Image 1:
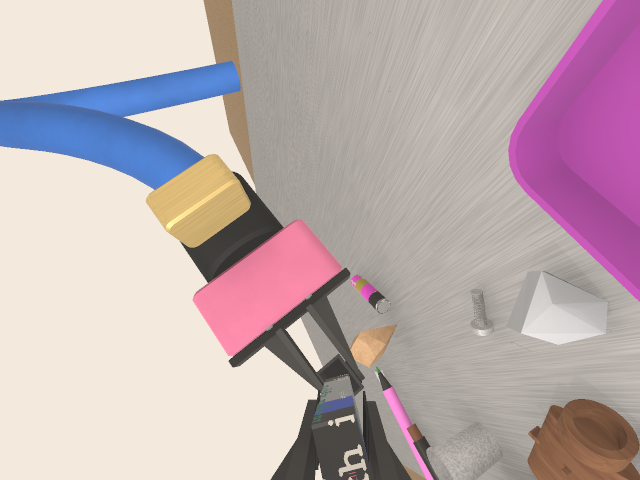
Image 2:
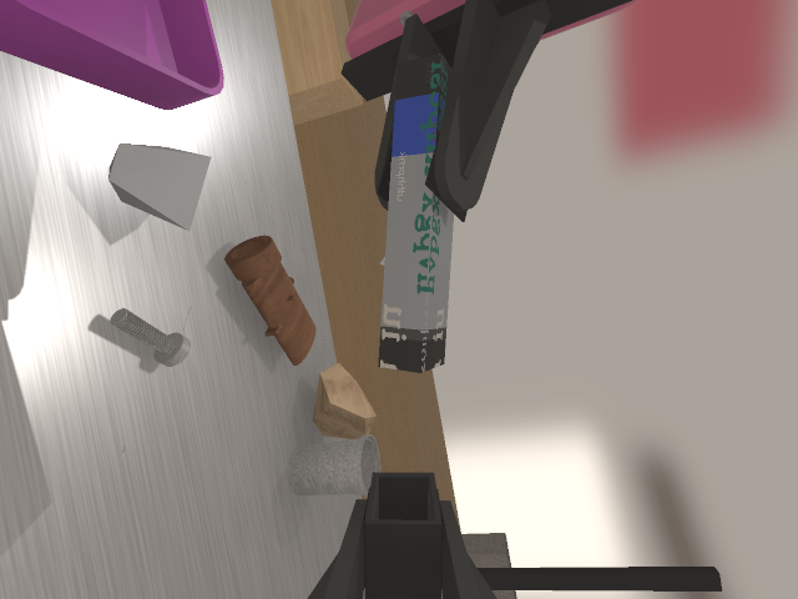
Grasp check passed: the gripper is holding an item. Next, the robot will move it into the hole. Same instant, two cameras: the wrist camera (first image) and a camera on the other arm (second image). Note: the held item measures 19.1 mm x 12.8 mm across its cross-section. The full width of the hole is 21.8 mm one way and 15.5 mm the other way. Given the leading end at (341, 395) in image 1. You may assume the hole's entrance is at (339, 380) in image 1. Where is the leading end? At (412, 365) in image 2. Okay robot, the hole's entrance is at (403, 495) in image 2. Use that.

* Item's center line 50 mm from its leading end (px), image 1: (341, 422)
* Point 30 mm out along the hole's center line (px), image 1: (339, 383)
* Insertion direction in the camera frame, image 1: [0.06, 0.35, 0.93]
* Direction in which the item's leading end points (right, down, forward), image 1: [0.06, 0.27, 0.96]
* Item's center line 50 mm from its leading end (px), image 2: (423, 194)
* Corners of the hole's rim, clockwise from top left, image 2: (378, 475), (428, 475), (433, 519), (373, 518)
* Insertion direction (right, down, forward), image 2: [0.00, 1.00, 0.07]
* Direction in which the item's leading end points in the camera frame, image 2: [-0.06, 1.00, 0.00]
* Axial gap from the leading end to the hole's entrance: 36.6 mm
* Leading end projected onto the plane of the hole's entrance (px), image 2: (412, 486)
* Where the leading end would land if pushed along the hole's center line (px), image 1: (341, 389)
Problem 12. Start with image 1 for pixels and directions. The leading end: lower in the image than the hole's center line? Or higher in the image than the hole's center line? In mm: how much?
Lower, 5.3 mm
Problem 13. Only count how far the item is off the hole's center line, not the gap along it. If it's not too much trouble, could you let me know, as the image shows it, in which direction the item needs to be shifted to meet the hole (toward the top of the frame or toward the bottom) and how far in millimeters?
Toward the top of the frame, 5.3 mm
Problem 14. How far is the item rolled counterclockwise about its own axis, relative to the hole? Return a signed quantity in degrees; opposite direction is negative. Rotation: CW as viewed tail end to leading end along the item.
-25
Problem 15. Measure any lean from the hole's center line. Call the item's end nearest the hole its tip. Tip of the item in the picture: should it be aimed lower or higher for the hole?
lower
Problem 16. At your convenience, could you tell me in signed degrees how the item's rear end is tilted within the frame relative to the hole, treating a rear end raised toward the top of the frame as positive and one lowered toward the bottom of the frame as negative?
-5°
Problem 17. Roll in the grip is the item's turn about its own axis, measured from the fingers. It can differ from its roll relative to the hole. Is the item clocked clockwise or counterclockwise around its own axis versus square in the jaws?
Counterclockwise
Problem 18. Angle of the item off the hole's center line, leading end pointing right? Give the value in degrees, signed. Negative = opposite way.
0
